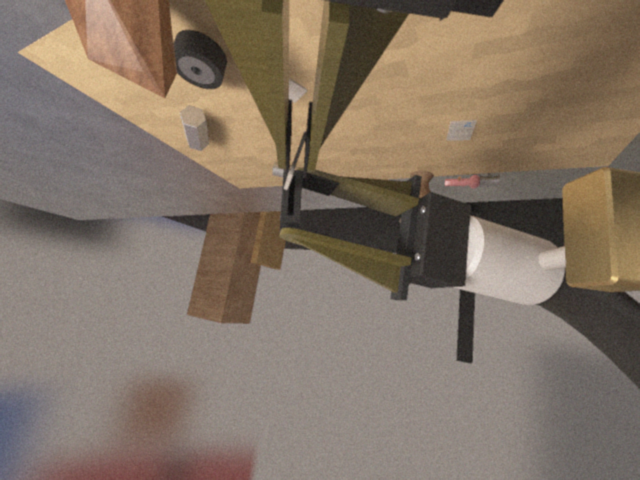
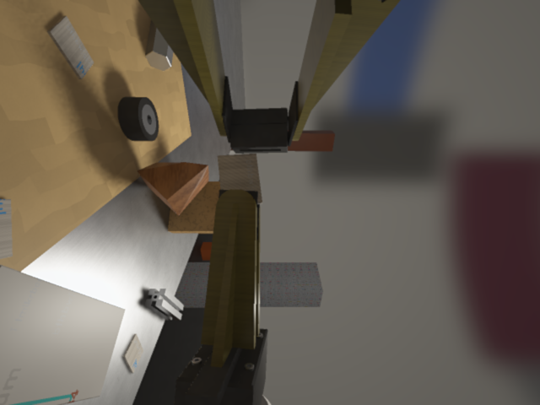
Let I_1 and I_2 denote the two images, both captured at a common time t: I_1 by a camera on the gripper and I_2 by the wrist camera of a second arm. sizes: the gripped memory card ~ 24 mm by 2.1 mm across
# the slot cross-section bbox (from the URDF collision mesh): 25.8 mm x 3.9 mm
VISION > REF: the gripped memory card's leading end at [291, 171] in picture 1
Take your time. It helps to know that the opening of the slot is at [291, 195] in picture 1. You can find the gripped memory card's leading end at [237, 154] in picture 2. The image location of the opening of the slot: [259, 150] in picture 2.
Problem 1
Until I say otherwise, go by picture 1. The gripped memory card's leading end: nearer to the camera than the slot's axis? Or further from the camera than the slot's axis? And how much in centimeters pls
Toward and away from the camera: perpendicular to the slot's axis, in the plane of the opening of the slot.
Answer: Further, 1.44 cm
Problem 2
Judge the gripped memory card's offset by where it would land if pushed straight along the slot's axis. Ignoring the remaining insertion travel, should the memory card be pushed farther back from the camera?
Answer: No.
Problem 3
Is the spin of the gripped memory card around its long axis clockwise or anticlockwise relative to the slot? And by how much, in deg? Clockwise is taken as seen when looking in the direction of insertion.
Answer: Clockwise, 15°
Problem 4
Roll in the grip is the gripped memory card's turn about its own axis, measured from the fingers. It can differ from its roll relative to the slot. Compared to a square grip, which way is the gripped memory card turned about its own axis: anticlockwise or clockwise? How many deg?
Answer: Clockwise, 16°
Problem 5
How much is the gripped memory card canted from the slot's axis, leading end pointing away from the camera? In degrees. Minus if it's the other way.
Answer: 8
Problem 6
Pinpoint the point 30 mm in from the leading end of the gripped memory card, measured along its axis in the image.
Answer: [297, 154]
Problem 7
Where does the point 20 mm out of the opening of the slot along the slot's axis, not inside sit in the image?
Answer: [292, 181]
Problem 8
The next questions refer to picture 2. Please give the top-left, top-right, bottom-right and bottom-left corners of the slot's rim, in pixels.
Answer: [238, 149], [280, 148], [281, 150], [240, 151]
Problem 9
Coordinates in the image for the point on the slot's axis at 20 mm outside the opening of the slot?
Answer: [259, 182]
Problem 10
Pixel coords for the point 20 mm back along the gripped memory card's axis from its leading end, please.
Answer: [240, 185]
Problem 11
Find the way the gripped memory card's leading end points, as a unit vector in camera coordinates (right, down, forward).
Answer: [-0.13, -0.98, 0.17]
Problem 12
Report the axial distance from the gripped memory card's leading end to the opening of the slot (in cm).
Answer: 0.25 cm
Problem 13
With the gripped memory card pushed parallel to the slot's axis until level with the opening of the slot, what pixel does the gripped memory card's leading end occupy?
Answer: [237, 151]
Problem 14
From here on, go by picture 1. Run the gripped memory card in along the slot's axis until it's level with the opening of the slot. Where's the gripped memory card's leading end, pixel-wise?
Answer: [291, 172]
